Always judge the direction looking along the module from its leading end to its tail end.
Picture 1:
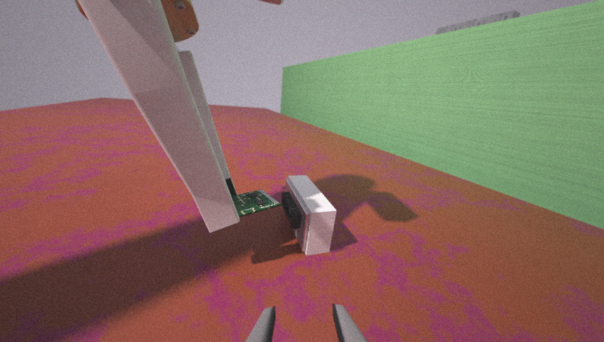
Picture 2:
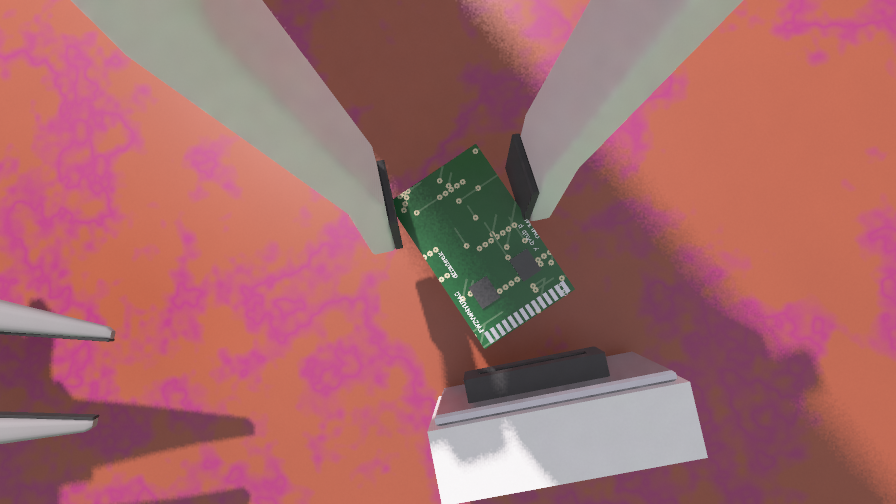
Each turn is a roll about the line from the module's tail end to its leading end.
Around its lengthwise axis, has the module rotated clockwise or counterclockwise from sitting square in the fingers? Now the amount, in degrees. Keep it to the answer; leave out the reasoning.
counterclockwise, 7°

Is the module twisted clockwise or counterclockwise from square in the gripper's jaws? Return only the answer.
counterclockwise
